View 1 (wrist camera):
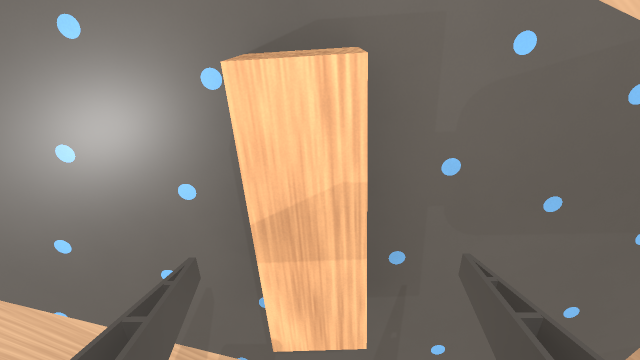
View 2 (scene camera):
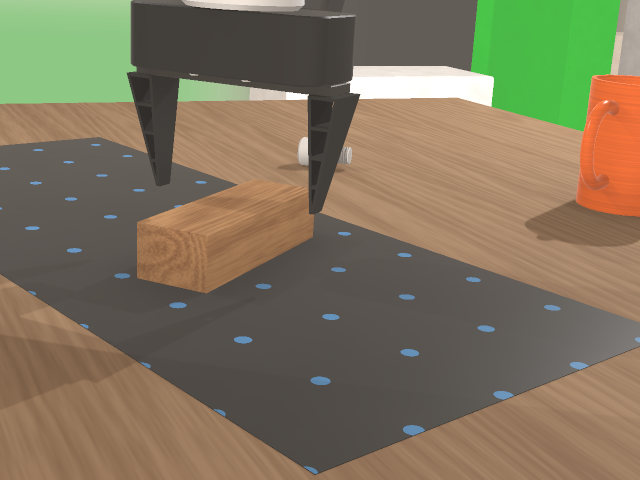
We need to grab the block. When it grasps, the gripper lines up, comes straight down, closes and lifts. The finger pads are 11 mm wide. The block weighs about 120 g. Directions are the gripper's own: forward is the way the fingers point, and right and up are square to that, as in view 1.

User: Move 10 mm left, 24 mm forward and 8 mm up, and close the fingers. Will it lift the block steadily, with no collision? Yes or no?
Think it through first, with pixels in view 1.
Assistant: Open fingertips: (193, 217) and (420, 213)
Their height above the table: 15 mm
Way in: clear.
The fingers overlap it by 18 mm from their tips.
Width at the pads: 45 mm
Once gripped, the pads press on it head-on.
Weight: about 120 g
Center of mass: (311, 215), 1 mm horizontally from the middle of where it's gripped
The pads can hold that.
Answer: Yes

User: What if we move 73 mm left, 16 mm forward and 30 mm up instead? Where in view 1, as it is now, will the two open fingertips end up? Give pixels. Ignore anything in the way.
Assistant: (20, 185) and (271, 180)

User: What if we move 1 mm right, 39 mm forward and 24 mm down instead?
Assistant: (234, 254) and (427, 251)

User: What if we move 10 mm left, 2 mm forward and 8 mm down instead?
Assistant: (180, 280) and (430, 277)

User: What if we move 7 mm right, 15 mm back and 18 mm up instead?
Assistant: (192, 256) and (509, 252)

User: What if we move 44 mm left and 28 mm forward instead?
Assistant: (127, 230) and (342, 227)

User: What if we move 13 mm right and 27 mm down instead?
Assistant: (239, 316) and (480, 314)

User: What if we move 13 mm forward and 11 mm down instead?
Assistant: (212, 267) and (445, 264)

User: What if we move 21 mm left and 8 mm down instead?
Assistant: (149, 283) and (403, 280)
